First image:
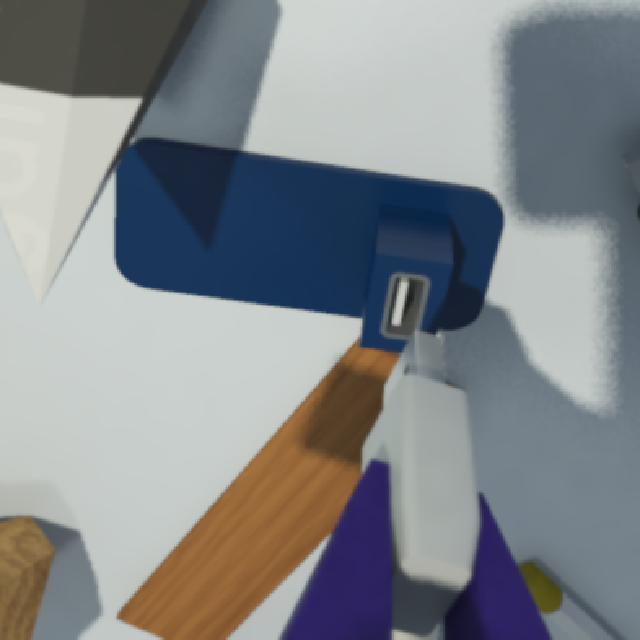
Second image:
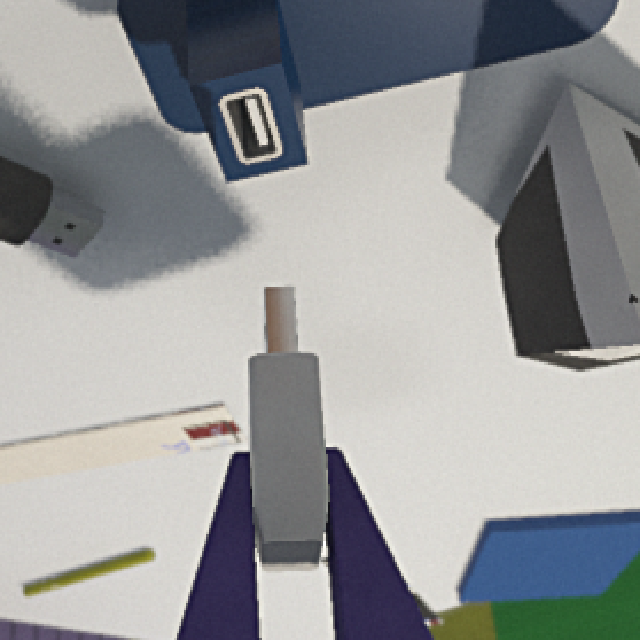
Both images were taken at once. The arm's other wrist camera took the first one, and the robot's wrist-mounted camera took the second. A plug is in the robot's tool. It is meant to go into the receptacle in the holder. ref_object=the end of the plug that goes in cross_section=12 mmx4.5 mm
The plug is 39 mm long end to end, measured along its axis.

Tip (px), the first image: [412, 362]
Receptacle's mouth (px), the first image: [404, 307]
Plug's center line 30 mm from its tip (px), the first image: [417, 529]
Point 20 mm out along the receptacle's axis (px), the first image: [403, 382]
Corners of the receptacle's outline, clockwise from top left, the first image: [396, 276], [425, 280], [413, 336], [385, 332]
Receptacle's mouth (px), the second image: [252, 127]
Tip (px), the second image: [277, 308]
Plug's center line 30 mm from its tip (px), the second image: [287, 494]
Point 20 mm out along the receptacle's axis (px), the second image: [259, 231]
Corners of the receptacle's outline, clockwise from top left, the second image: [224, 101], [259, 92], [277, 152], [245, 159]
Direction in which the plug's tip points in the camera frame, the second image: [-0.01, -0.90, 0.43]
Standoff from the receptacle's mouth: 26.9 mm
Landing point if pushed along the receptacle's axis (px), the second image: [266, 171]
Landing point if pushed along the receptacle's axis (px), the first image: [413, 261]
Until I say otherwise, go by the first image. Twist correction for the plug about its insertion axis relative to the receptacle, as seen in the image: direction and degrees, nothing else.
counterclockwise 14°
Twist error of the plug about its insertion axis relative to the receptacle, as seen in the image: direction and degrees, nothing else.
clockwise 14°
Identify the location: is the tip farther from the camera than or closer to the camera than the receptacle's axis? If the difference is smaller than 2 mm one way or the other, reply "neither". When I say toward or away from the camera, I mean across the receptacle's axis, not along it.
Closer
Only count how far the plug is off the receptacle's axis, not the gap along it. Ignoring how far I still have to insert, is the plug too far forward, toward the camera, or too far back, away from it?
It's too far forward.
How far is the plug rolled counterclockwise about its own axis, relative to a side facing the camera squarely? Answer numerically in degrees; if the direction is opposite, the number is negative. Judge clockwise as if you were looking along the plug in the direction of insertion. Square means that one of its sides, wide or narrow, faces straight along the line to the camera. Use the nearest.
-25
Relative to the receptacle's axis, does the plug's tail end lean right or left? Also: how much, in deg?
Right, 1°
